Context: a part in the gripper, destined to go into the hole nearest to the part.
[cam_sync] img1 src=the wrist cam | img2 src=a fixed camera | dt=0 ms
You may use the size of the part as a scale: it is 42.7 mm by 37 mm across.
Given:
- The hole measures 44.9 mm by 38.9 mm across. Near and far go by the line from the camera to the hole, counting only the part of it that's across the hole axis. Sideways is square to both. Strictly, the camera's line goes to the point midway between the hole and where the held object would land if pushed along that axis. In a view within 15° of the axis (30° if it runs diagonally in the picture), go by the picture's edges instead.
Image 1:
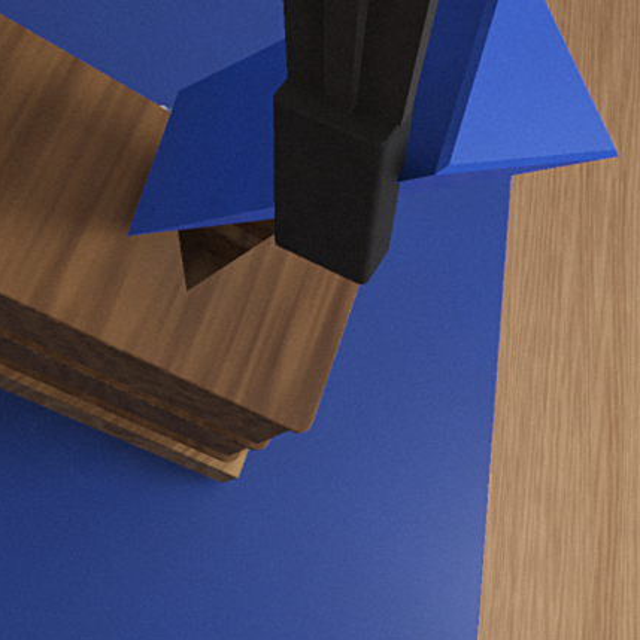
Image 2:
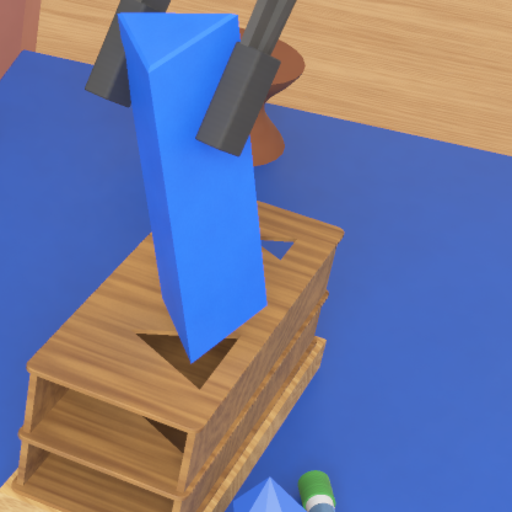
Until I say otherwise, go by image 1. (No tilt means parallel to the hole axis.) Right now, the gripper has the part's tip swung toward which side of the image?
Left
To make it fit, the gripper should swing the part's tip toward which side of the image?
Right
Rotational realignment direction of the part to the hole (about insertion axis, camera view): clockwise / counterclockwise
counterclockwise
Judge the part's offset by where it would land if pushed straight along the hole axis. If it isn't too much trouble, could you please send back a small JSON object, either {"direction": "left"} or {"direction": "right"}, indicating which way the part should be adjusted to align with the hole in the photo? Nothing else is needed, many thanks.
{"direction": "right"}
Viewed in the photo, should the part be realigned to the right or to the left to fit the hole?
Right
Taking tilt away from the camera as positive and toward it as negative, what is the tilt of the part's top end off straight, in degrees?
-8.6°
